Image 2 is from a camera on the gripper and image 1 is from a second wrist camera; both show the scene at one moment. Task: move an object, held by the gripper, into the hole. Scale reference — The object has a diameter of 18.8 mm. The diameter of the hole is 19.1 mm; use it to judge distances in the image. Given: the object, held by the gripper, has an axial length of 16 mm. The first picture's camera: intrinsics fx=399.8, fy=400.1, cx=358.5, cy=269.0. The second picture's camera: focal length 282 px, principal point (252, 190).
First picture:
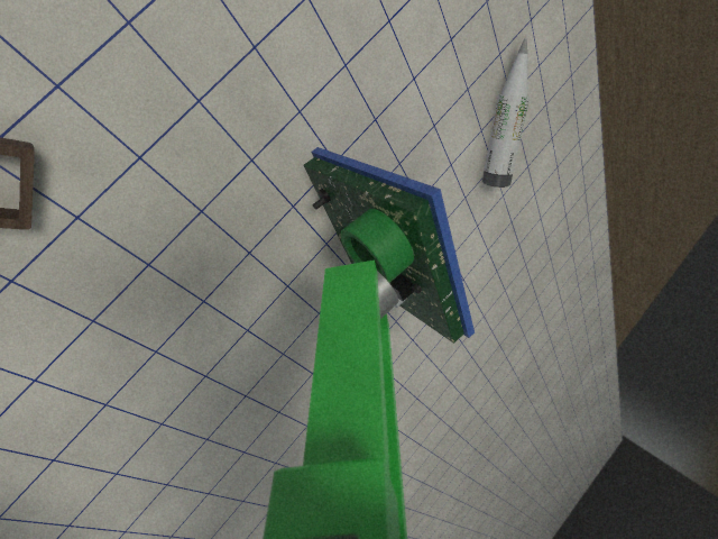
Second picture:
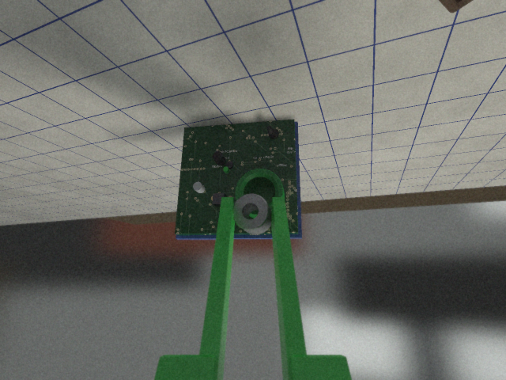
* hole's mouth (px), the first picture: (363, 258)
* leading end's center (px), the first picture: (380, 284)
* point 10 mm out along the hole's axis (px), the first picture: (344, 274)
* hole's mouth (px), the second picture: (258, 191)
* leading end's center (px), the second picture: (256, 217)
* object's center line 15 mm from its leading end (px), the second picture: (250, 211)
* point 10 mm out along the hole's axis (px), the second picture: (256, 186)
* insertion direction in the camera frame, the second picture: [0.17, 0.28, 0.94]
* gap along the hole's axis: 4.7 mm
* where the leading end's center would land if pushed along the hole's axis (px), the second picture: (257, 219)
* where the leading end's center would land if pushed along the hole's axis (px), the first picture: (389, 276)
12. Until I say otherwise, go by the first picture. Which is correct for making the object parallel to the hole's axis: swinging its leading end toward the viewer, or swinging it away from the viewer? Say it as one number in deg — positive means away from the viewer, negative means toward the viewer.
2
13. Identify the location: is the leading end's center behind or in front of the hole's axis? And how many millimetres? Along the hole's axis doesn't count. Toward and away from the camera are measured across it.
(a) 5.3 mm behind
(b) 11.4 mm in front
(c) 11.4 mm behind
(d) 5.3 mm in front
b
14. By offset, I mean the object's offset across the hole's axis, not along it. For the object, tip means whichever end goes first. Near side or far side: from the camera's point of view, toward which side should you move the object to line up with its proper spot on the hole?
Far side
